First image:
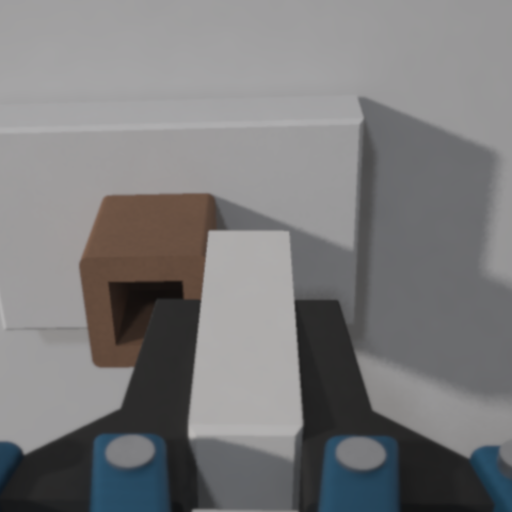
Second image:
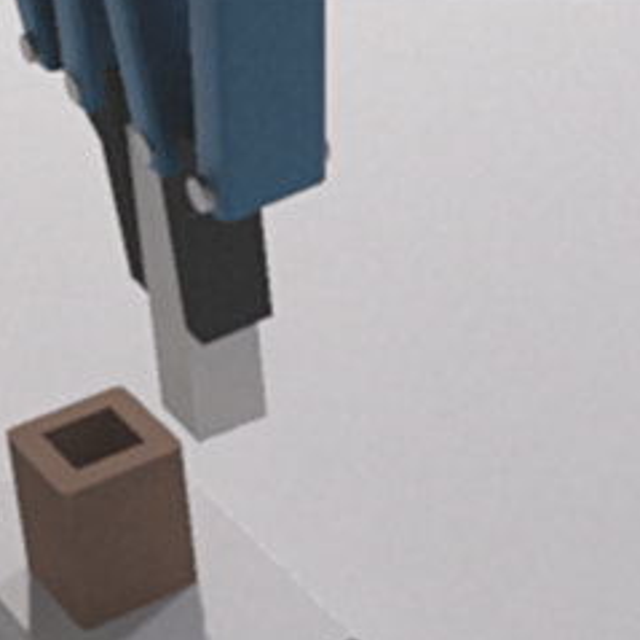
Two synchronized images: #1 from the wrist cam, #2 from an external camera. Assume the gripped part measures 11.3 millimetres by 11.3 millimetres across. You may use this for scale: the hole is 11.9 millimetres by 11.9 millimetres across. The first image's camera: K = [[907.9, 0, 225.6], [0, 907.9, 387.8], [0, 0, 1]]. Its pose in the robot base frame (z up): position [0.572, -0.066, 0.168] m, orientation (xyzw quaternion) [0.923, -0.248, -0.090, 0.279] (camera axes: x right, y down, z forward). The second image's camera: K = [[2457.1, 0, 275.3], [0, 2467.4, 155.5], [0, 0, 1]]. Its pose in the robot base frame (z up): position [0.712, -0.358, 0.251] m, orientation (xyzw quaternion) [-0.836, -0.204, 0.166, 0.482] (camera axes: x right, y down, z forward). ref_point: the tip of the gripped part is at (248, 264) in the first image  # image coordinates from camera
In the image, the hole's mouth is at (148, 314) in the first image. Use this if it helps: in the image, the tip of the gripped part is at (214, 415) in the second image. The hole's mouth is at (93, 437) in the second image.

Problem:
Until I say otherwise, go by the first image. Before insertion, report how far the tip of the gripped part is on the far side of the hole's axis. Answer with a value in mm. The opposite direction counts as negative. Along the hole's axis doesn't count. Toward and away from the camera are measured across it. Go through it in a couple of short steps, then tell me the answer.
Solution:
The first image: tip at (248, 264), hole at (148, 314)
The second image: tip at (214, 415), hole at (93, 437)
Let g be the gap along the axis, d the offset away from the first image's camera, and s the offset to the right in the first image
s ≈ 14.4 mm
In the first image it looks -10.0 mm out along the axis: 0.5 g + 0.86 d - 0.08 s = -10.0
In the second image it looks 0.6 mm out along the axis: 0.82 g - 0.14 d - 0.55 s = 0.6
Solving: g = 7.9 mm, d = -14.9 mm
=> -14.9
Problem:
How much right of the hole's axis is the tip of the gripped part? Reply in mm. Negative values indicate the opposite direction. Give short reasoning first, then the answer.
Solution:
Tip at (248, 264), hole at (148, 314)
Gap along the axis ≈ 8.0 mm
Pushed straight in, it lands at (249, 241)
Its miss has a component of 91.4 px right
Scale that way ≈ 6.37 px/mm
Offset = 91.4 / 6.37 = 14.3 mm
=> 14.3
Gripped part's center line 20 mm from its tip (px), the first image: (247, 335)
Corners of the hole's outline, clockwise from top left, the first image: (107, 281), (182, 280), (187, 344), (115, 346)
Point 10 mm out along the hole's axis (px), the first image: (141, 346)
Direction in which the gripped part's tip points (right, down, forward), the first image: [0.03, -0.56, 0.83]
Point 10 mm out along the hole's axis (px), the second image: (85, 382)
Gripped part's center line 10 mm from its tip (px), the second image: (208, 357)
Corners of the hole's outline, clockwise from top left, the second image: (40, 433), (109, 405), (146, 442), (76, 471)
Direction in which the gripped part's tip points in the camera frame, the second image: [0.08, 0.87, 0.48]
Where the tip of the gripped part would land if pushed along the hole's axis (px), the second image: (219, 460)
